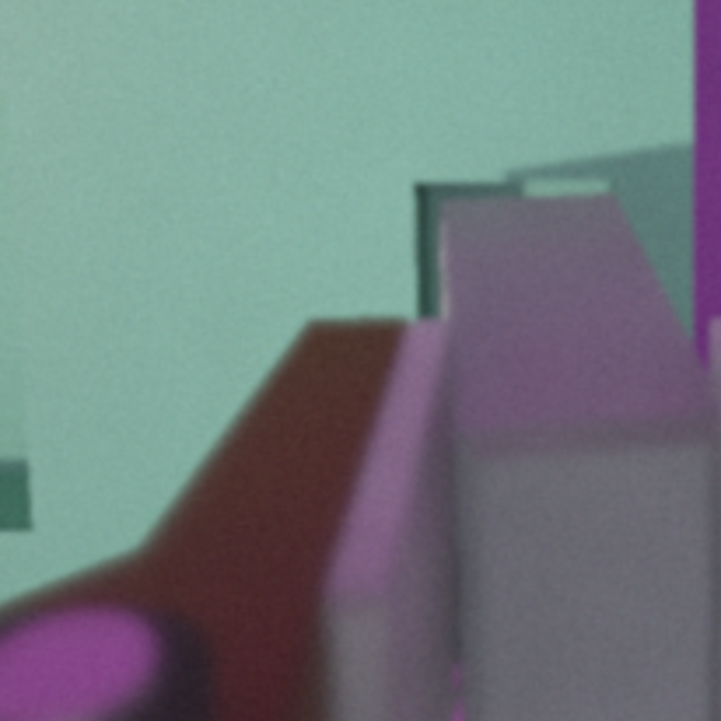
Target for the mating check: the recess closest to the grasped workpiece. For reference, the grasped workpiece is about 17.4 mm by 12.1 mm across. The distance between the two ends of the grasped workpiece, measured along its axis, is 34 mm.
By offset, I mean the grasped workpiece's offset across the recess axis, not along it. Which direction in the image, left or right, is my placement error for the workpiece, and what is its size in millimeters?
Right, 0.9 mm

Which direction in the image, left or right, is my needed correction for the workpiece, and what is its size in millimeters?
Left, 0.9 mm

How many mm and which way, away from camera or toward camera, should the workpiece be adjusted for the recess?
1.4 mm away from the camera.

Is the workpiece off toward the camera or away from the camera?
toward the camera

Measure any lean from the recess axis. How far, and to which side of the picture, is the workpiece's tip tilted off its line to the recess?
7° to the left

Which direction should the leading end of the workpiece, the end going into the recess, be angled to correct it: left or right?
right
